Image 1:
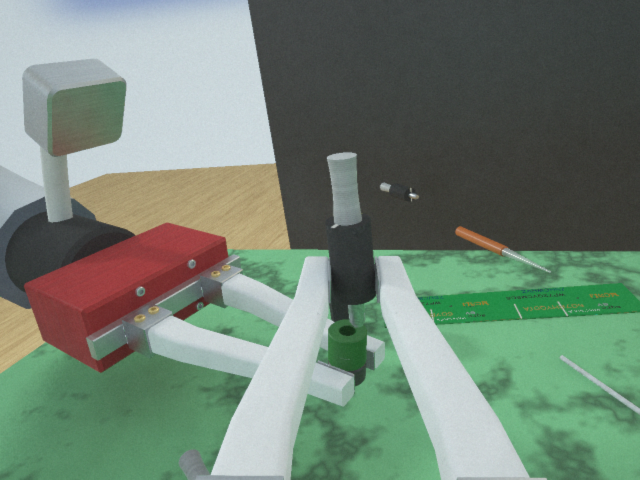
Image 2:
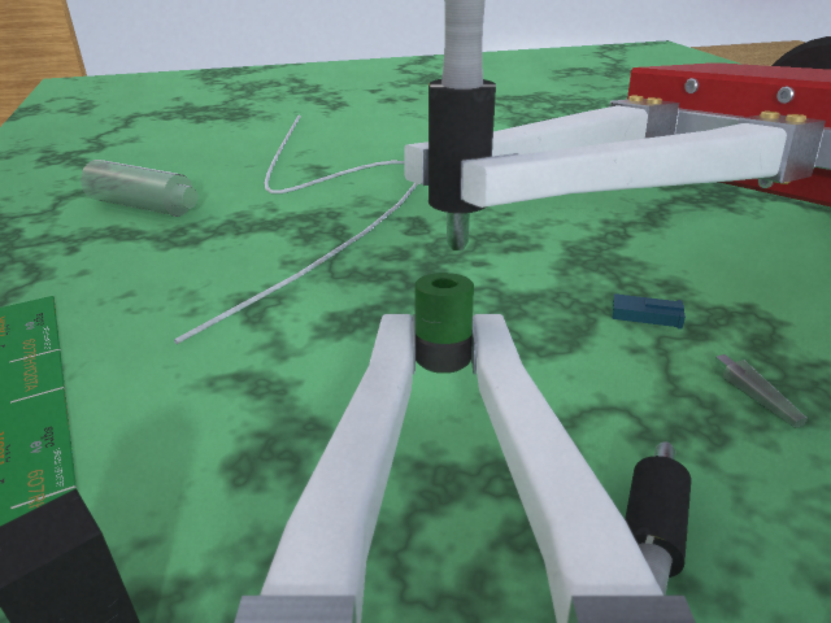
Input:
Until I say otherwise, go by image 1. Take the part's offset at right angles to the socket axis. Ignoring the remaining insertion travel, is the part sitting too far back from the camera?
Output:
No.
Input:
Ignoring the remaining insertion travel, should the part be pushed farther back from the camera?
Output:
Yes.
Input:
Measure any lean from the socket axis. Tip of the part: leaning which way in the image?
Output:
Right
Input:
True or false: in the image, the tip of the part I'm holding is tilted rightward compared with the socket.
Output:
True
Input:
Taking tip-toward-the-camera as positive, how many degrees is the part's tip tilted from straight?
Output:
3 degrees
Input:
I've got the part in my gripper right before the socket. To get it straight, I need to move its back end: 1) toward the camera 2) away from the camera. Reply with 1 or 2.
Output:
1
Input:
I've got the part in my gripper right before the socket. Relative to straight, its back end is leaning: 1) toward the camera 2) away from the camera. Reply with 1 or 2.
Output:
2
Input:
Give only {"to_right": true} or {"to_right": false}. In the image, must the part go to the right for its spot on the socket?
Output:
{"to_right": false}
